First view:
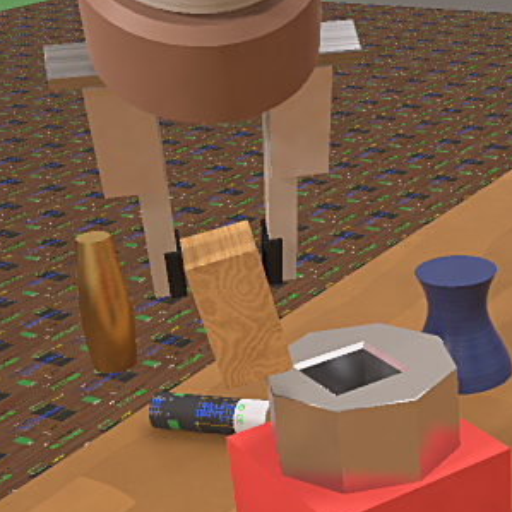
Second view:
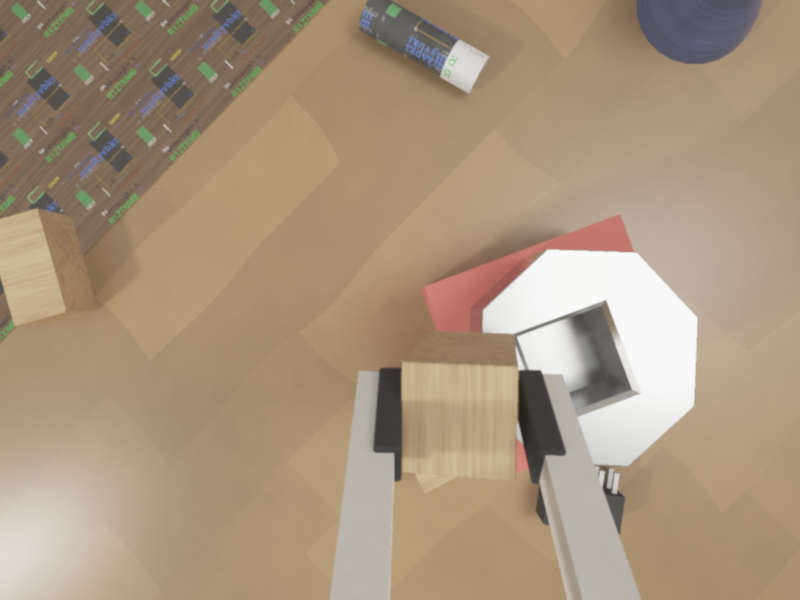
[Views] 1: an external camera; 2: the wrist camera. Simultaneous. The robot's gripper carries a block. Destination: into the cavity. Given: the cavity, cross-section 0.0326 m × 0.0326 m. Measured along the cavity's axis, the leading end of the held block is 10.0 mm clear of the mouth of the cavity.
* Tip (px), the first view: (255, 362)
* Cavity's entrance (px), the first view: (350, 367)
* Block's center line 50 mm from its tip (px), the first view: (220, 256)
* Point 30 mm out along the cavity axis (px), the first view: (345, 302)
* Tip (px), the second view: (471, 372)
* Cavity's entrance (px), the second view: (576, 363)
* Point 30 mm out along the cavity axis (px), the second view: (607, 376)
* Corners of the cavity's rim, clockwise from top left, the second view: (518, 337), (603, 306), (634, 390), (549, 421)
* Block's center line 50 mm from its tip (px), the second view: (459, 414)
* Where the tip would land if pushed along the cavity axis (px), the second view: (467, 368)
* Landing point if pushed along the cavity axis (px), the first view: (258, 384)
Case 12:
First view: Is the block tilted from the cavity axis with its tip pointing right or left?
Right
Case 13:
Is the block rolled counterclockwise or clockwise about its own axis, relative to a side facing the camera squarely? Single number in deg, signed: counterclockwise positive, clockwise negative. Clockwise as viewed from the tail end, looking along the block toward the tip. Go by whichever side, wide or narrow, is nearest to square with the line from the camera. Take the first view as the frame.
-1
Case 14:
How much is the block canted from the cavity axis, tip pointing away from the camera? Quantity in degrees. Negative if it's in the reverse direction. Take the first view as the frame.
6
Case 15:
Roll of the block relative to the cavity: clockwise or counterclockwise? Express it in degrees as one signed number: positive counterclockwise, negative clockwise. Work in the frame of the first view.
-21
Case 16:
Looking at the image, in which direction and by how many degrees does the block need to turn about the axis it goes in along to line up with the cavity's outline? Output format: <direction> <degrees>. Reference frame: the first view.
counterclockwise 21
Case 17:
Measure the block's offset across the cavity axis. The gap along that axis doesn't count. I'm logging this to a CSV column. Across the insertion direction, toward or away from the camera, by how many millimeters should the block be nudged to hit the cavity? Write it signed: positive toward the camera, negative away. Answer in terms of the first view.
-6.6
